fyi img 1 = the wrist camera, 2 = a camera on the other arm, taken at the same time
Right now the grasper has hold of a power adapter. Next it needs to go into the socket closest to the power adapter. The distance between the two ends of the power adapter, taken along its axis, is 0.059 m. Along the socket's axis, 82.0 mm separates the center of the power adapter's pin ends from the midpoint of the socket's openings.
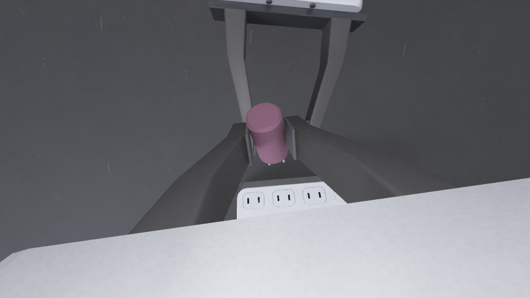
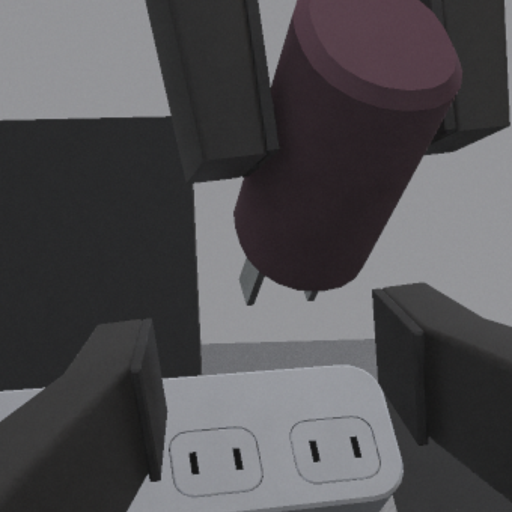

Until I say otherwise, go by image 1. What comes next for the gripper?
Tilt the power adapter's back end 5 degrees to the right, pivoting on its tip. Roll it 4 degrees clockwise, as seen from its back end. Move the power adapter 3.8 mm to the right and 1.2 mm nearer to the camera. Then guide it straight in.
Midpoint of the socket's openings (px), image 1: [283, 197]
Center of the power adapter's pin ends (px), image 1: [276, 160]
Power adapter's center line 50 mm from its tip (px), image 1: [265, 123]
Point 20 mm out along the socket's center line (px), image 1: [283, 190]
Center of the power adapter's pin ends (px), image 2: [276, 291]
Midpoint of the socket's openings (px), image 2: [216, 461]
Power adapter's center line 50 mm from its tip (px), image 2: [361, 84]
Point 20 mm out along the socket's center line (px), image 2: [223, 429]
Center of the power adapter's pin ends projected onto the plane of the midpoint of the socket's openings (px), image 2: [229, 463]
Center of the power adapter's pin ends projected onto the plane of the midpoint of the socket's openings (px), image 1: [280, 197]

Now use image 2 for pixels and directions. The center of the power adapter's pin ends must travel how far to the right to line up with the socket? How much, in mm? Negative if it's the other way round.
-4.0

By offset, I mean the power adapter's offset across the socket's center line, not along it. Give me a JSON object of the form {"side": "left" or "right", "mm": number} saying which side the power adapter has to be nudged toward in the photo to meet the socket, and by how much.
{"side": "left", "mm": 4.0}
